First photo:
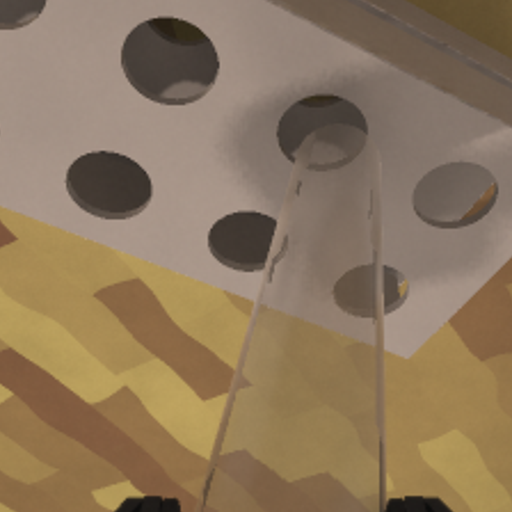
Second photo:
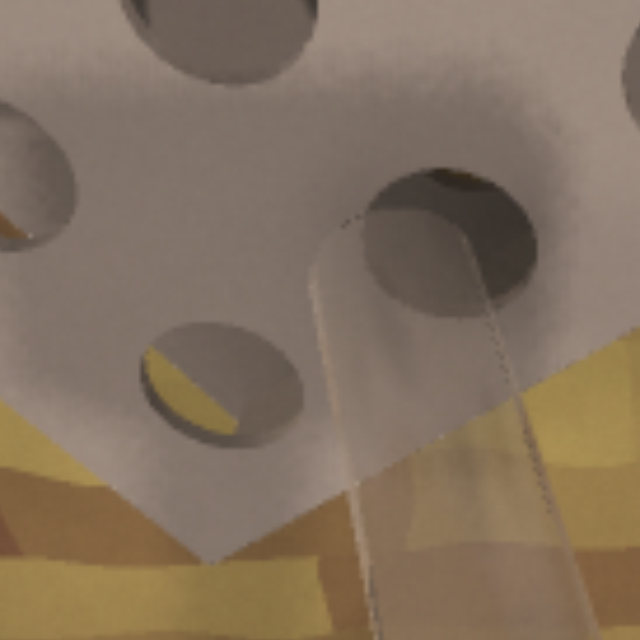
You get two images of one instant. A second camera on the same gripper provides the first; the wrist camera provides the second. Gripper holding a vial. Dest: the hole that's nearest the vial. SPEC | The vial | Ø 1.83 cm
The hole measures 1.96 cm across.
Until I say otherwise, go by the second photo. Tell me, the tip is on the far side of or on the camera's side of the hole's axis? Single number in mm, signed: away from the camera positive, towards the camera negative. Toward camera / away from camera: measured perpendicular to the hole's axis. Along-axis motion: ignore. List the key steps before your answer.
The second photo: tip at (393, 274), hole at (449, 247)
The first photo: tip at (338, 162), hole at (322, 134)
Let g be the gap along the axis, d the offset away from the second photo's camera, and s the offset to the right in the second photo
s ≈ -5.3 mm
In the second photo it looks 4.2 mm out along the axis: 0.56 g + 0.83 d + 0.02 s = 4.2
In the first photo it looks 3.0 mm across the axis (right is positive): 1.0 d - 0.09 s = 3.0
Solving: g = 3.9 mm, d = 2.5 mm
Answer: 2.5
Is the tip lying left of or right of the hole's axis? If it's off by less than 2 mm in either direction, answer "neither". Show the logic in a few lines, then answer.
Tip at (393, 274), hole at (449, 247)
Gap along the axis ≈ 4.0 mm
Pushed straight in, it lands at (398, 254)
Its miss has a component of 48.2 px left
Scale that way ≈ 9.14 px/mm
Offset = 48.2 / 9.14 = 5.3 mm
Answer: left
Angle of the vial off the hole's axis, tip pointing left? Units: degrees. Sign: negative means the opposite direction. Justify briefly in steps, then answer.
Tip at (393, 274)
50 mm back along its center line: (477, 601)
If it were straight, that would be at (314, 612)
The difference has a component of 157.1 px right
At about 11.87 px/mm, that's 157.1 / 11.87 = 13.2 mm
Its back end leans asin(13.2 / 50) = 15° that way, so its tip points left
Answer: 15
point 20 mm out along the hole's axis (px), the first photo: (326, 190)
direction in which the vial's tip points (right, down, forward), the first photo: [0.12, -0.42, 0.90]
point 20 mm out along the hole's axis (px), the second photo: (427, 357)
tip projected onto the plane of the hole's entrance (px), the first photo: (337, 152)
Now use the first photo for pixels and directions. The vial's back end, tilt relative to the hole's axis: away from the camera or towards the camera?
towards
